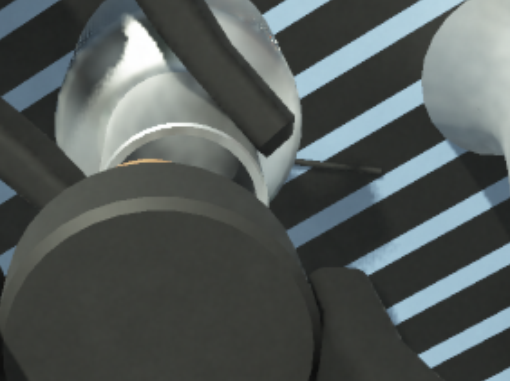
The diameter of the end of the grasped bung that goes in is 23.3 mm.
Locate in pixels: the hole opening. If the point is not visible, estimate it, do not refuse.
[181, 209]
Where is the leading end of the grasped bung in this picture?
[149, 231]
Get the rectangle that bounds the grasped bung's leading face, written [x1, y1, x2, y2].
[74, 159, 223, 299]
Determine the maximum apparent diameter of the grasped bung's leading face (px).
150 px
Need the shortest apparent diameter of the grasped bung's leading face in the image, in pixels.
140 px
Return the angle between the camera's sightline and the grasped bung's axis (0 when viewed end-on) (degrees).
20.8°
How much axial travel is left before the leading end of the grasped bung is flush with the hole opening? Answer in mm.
27.9 mm
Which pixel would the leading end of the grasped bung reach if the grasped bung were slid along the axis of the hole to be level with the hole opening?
[151, 165]
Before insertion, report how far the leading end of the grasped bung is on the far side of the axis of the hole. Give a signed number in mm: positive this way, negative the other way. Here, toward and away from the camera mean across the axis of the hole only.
-7.0
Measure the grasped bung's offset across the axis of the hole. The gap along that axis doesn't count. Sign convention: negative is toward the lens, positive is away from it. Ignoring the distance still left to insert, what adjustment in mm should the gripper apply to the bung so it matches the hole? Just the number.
7.0
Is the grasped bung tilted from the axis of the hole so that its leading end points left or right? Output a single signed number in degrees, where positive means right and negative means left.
-2.4
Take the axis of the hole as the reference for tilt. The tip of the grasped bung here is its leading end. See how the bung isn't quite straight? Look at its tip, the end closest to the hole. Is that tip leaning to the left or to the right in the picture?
Left
